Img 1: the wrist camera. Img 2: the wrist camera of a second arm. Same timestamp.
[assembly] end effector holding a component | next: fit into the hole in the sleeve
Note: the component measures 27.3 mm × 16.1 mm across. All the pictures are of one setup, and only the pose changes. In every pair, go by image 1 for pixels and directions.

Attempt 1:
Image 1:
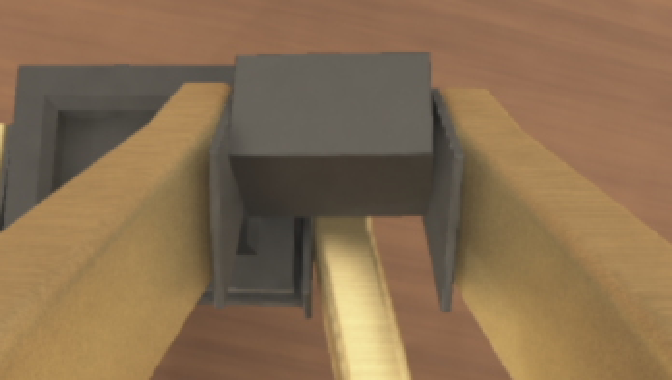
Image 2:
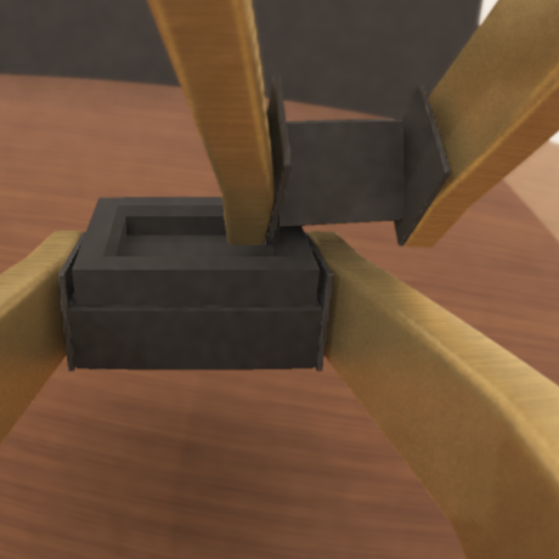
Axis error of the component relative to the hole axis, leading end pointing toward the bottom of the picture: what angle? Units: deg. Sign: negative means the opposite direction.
14

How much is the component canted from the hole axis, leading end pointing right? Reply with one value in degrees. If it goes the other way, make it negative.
4

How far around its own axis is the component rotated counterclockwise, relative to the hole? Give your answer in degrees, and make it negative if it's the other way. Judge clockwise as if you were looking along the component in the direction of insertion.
0

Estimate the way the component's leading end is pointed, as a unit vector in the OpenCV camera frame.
[0.06, 0.43, 0.90]

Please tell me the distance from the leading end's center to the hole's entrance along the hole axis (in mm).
3.0 mm

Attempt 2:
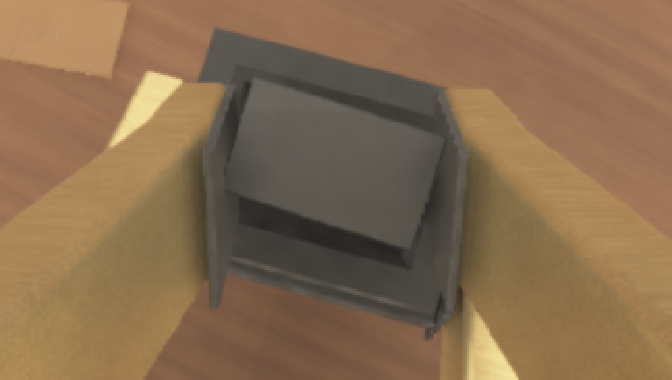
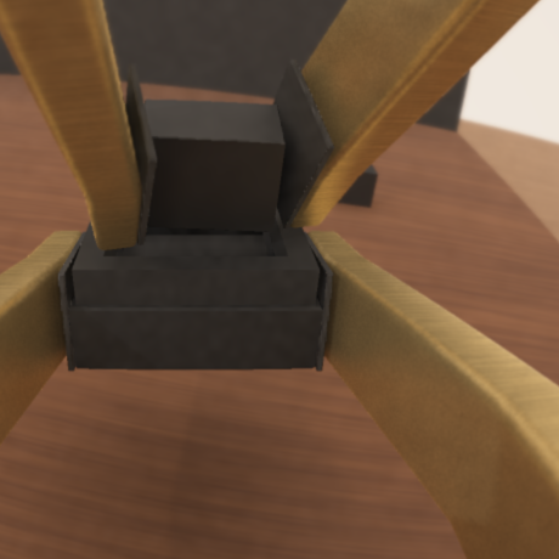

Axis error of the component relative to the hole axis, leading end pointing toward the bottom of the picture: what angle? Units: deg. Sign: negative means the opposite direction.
-13

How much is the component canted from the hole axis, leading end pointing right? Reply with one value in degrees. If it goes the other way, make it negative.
3

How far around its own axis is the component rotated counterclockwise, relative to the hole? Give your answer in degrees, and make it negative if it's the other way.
-2

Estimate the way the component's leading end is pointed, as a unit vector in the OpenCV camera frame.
[0.03, -0.02, 1.00]

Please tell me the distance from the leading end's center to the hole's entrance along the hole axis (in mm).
5.3 mm

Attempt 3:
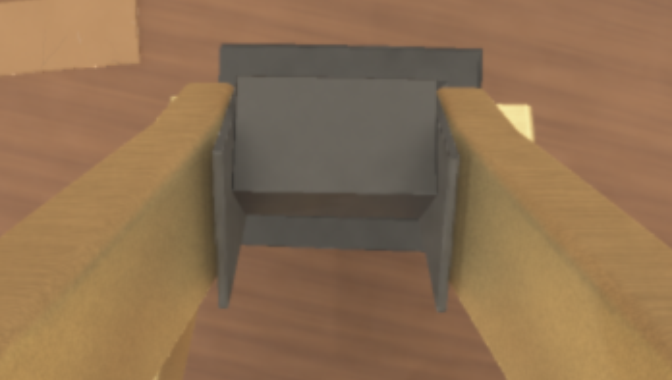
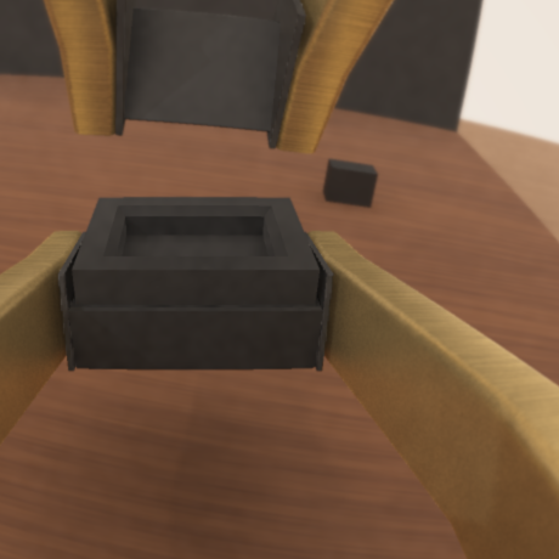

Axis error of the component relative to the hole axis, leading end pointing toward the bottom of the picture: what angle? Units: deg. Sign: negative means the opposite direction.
14

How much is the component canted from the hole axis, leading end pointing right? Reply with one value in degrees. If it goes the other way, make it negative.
-5

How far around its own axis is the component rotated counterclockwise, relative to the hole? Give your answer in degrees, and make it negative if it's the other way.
1

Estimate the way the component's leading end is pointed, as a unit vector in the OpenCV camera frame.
[-0.01, 0.20, 0.98]

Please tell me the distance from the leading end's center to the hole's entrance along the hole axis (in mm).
24.1 mm

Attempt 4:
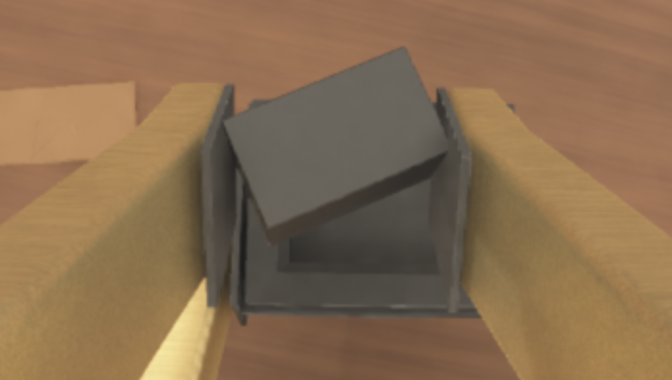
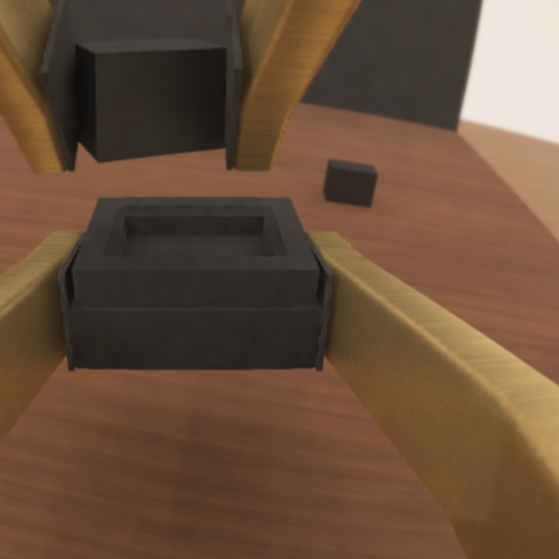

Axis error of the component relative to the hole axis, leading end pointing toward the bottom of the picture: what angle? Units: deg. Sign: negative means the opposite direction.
0

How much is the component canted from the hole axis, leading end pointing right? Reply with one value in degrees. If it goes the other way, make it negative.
-2

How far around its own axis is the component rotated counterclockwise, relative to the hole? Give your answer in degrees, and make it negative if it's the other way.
25

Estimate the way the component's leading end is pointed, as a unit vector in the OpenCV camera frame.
[-0.05, 0.19, 0.98]

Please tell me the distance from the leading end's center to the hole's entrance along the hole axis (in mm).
18.6 mm
